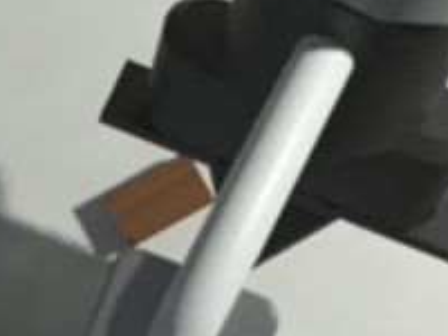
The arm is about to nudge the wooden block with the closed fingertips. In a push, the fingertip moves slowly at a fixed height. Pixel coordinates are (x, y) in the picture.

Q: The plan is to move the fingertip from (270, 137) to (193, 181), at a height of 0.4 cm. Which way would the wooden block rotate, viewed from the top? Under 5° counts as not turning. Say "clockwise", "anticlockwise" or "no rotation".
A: no rotation
